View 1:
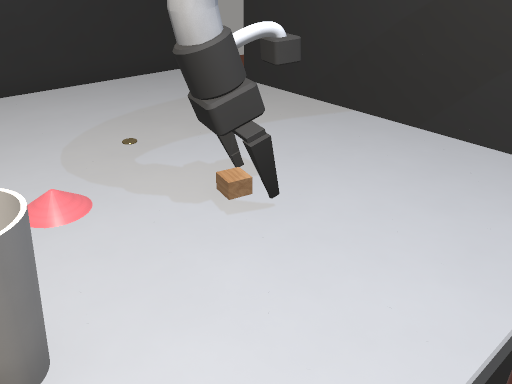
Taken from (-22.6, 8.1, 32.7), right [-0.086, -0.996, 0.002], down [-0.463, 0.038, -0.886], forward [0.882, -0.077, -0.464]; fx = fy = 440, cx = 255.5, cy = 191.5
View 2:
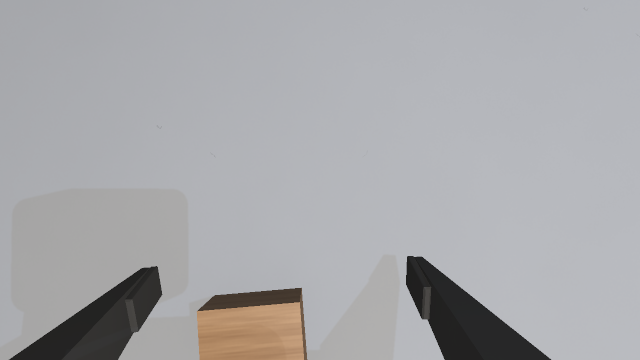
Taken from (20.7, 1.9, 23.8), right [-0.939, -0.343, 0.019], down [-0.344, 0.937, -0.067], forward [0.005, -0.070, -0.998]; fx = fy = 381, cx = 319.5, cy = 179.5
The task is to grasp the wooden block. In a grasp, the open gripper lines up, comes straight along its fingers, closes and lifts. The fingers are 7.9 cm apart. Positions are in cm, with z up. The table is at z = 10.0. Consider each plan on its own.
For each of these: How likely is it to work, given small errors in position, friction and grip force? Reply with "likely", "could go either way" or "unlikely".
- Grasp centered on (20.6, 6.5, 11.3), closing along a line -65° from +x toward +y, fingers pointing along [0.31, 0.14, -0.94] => likely
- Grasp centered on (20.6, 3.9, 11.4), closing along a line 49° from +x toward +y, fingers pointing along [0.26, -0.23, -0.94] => unlikely
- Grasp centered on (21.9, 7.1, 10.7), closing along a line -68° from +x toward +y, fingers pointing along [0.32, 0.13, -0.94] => likely
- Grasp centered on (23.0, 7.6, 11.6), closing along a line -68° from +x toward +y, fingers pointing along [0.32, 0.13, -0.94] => unlikely
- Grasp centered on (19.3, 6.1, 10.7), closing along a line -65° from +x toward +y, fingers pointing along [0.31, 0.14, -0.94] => likely
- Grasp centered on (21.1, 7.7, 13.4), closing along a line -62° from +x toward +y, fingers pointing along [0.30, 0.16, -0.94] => unlikely
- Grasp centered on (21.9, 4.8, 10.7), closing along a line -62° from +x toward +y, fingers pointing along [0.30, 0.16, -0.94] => likely
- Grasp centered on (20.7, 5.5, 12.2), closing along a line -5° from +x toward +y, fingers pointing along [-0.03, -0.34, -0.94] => unlikely
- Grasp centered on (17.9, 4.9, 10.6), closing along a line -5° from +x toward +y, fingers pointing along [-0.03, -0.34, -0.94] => unlikely
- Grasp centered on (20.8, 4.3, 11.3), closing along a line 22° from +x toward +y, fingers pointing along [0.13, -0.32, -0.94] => unlikely
